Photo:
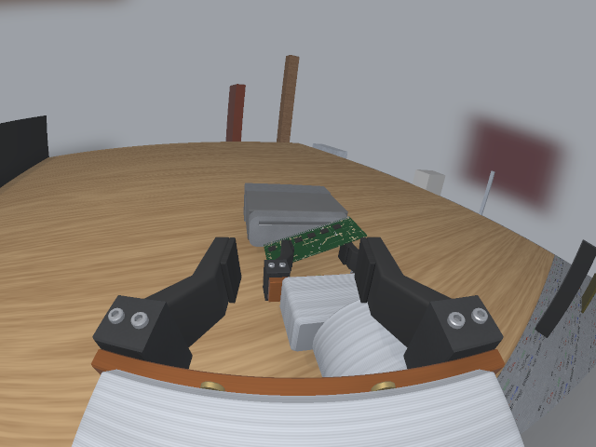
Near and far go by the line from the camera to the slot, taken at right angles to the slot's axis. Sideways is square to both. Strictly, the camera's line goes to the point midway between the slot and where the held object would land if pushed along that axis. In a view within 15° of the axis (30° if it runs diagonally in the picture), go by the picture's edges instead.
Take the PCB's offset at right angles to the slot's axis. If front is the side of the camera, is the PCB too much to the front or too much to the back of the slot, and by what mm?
Too much to the back, 3 mm.
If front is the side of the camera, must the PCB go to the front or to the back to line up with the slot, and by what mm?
To the front, 3 mm.
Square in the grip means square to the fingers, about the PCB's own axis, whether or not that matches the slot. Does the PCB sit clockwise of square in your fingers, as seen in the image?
No
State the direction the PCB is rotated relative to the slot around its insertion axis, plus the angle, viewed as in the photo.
counterclockwise, 21°
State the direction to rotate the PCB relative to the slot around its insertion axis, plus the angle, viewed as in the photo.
clockwise, 21°
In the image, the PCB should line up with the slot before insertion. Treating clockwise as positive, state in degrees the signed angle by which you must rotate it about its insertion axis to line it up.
+21°
